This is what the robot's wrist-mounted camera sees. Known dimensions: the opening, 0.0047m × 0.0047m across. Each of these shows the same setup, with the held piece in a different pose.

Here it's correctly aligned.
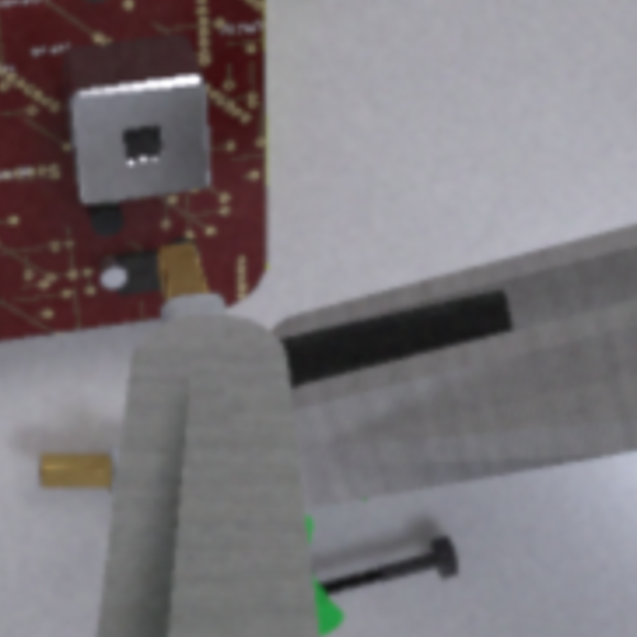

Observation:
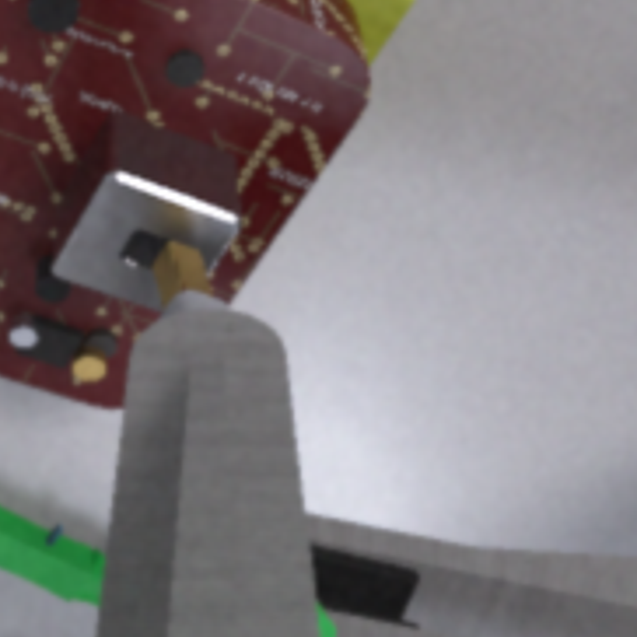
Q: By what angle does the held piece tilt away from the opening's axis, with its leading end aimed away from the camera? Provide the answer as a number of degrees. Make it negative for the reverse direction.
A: 5

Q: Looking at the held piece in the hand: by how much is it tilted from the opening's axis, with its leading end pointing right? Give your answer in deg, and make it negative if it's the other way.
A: -8

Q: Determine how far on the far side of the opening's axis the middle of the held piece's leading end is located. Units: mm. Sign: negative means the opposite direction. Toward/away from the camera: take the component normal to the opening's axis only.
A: -0.5

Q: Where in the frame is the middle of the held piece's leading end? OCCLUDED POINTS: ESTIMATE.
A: (176, 259)

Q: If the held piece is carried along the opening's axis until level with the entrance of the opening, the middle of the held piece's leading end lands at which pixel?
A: (175, 245)

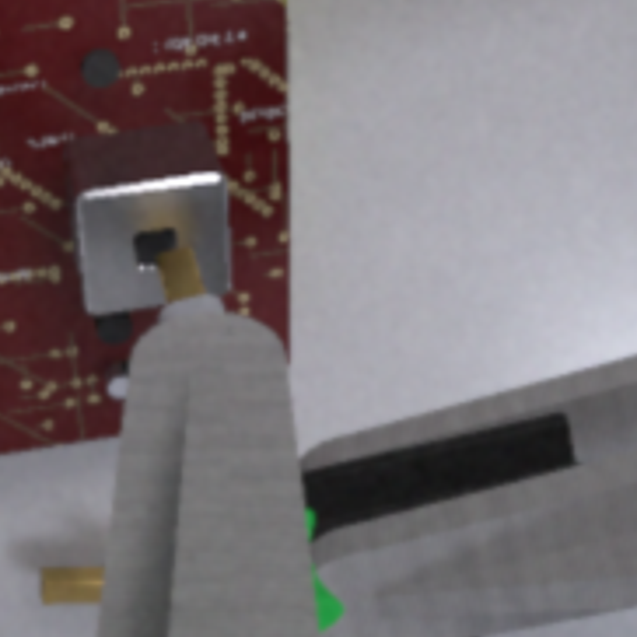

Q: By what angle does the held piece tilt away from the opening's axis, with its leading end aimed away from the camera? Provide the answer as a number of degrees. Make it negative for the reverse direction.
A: 1

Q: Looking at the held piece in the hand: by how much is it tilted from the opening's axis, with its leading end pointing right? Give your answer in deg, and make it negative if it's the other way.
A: 1

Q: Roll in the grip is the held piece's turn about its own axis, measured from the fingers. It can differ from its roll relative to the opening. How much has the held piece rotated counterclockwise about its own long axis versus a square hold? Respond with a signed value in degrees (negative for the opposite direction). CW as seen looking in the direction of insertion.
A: 8

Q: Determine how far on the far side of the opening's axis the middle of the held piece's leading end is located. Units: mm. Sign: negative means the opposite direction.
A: 2.8

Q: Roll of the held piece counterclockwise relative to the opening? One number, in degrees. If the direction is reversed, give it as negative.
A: 8

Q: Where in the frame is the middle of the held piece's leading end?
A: (176, 264)

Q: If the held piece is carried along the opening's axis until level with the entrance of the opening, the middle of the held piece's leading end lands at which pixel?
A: (175, 263)

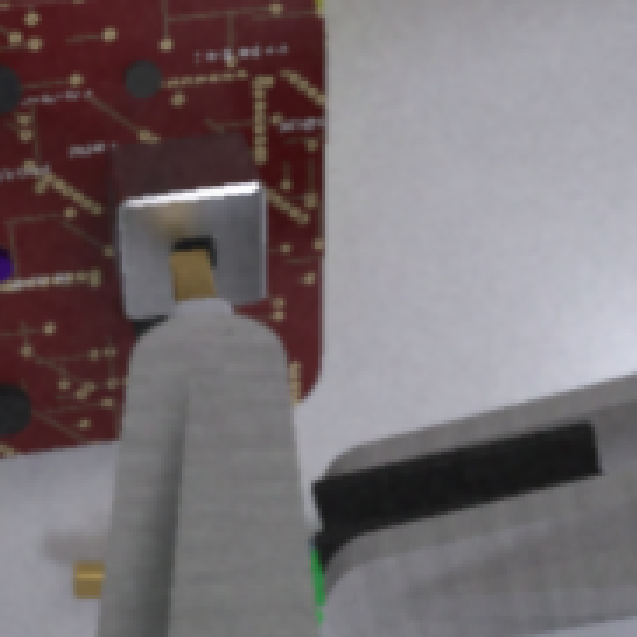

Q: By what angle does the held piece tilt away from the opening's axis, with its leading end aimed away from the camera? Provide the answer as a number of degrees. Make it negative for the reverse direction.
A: 3

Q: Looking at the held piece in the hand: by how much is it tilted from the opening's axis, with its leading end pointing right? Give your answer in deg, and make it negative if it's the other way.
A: 3

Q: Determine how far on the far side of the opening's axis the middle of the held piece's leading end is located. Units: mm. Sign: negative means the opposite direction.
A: -0.6

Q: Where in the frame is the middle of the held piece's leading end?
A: (189, 266)

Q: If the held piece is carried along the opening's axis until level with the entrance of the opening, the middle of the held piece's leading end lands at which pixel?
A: (185, 253)

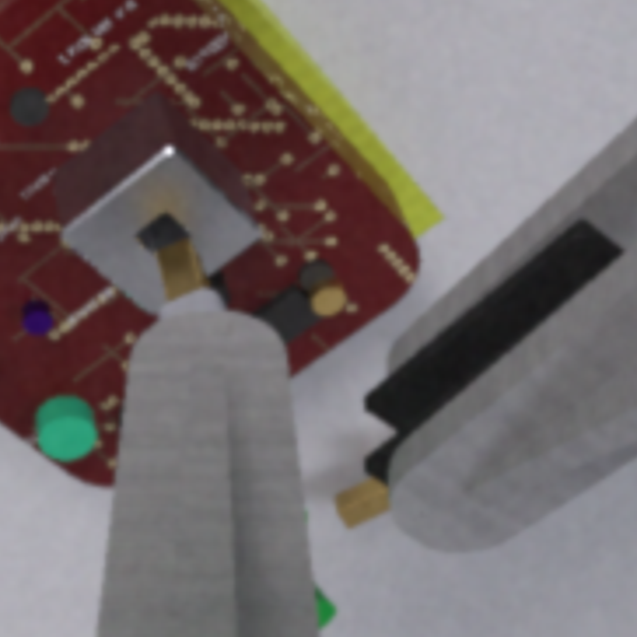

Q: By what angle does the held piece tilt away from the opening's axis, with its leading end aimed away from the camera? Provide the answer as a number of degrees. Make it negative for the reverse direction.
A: 0

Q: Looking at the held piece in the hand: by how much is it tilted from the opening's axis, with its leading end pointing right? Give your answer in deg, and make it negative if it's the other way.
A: 0

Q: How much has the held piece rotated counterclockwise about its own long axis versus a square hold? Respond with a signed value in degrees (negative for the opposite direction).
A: 21

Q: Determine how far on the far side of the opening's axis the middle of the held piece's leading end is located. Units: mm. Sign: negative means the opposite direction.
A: 3.0

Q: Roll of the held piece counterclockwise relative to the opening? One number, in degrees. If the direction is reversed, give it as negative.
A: -16

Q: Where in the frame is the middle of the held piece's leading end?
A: (178, 257)

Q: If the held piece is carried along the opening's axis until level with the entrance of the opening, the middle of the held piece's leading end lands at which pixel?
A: (178, 255)

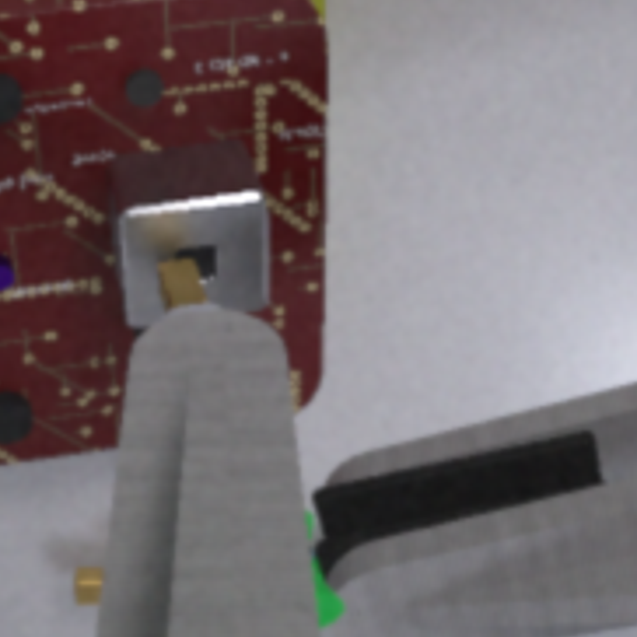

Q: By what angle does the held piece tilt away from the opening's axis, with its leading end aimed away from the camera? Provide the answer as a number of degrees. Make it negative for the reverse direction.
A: 4

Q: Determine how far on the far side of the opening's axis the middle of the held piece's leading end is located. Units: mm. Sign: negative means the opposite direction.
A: -0.6

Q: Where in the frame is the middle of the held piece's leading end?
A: (176, 275)

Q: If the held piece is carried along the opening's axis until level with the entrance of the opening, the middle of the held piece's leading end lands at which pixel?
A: (174, 266)

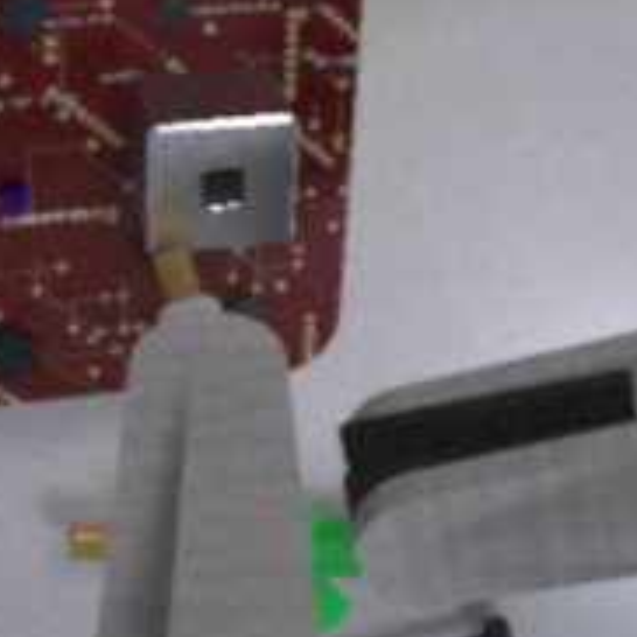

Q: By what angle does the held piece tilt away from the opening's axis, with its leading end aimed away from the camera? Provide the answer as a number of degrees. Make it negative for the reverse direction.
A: 1

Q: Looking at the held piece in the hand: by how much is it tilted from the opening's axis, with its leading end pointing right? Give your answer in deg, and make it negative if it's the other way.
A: -1

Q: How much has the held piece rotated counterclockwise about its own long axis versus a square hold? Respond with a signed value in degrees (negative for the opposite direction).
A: 8

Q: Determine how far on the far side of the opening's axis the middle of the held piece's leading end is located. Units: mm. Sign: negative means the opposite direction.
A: 7.0

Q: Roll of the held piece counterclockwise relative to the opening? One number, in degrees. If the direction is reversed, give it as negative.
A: 11

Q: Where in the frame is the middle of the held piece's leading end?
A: (171, 266)

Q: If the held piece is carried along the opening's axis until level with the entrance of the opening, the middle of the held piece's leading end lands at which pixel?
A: (170, 261)

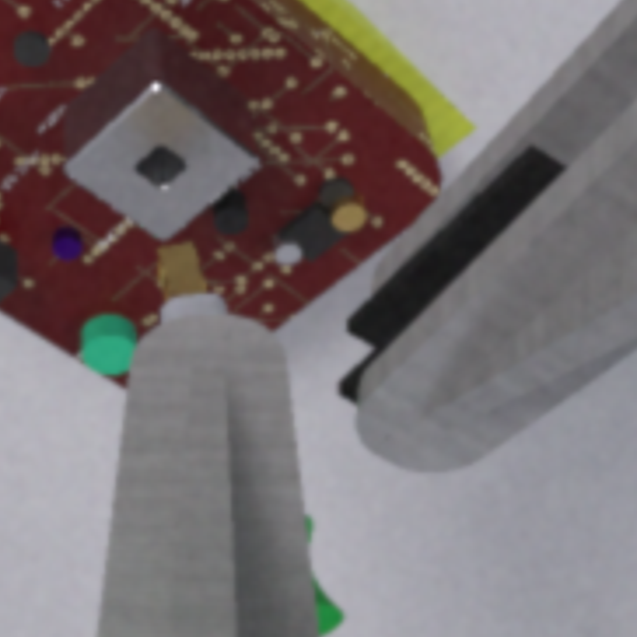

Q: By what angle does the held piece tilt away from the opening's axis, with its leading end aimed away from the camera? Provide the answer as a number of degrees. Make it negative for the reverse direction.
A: 4

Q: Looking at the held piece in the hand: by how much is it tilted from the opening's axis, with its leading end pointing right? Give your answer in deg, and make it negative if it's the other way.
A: -7

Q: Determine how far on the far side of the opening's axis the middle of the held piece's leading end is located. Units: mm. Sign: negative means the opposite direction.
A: 4.7

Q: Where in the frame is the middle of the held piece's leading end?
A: (176, 260)

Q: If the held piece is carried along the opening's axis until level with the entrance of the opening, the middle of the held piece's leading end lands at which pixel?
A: (171, 199)
